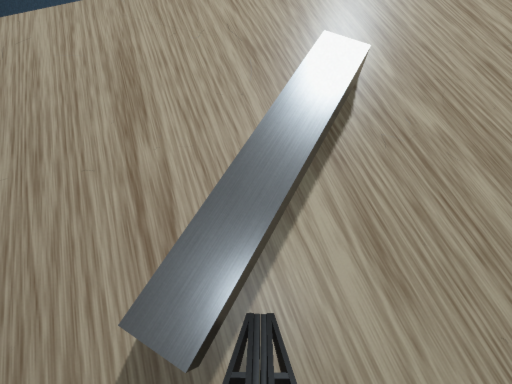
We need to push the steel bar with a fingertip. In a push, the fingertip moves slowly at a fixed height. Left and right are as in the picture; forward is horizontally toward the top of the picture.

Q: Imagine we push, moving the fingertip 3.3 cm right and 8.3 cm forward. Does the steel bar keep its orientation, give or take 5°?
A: Yes.

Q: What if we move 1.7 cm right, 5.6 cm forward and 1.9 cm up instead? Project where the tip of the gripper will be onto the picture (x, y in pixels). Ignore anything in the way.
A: [298, 176]

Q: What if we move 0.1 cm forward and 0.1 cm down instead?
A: [260, 315]

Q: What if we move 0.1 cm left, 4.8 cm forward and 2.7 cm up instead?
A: [256, 181]
